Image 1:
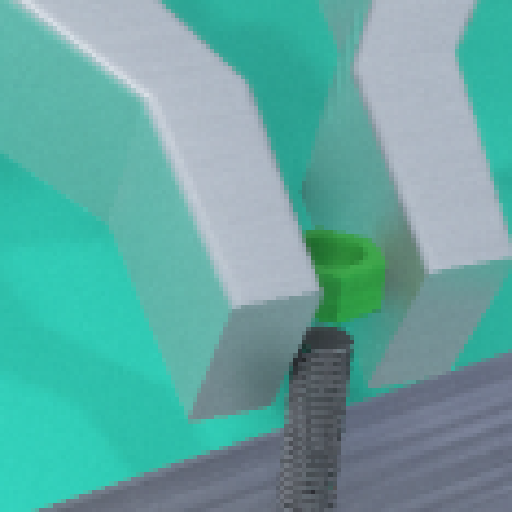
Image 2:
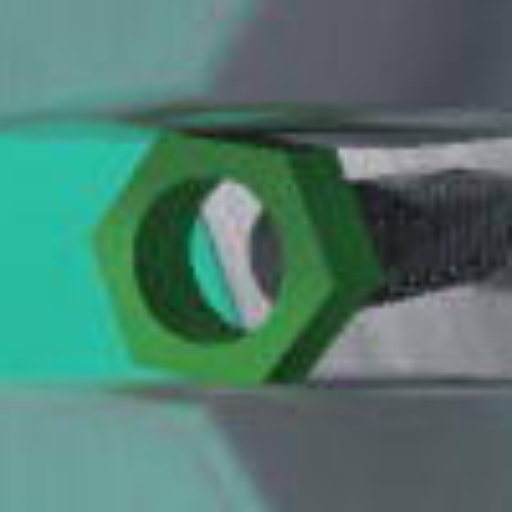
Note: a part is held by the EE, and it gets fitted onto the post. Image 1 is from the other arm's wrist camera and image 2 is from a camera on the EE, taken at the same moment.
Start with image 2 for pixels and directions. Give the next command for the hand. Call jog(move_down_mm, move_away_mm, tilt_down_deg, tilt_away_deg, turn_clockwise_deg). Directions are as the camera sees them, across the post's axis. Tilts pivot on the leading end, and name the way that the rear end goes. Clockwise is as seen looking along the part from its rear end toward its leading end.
jog(0.4, 0.0, 0, -1, 0)
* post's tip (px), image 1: (323, 337)
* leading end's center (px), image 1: (324, 300)
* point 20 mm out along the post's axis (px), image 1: (345, 143)
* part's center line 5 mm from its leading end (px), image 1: (330, 252)
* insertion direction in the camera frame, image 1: [-0.02, 0.87, 0.50]
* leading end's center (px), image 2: (263, 252)
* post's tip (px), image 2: (305, 253)
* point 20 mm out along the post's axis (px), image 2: (70, 296)
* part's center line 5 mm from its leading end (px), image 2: (207, 261)
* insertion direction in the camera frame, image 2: [0.51, -0.09, 0.85]
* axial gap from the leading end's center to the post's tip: 4.1 mm
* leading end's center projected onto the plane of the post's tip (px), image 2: (304, 244)
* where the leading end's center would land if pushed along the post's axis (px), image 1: (320, 337)
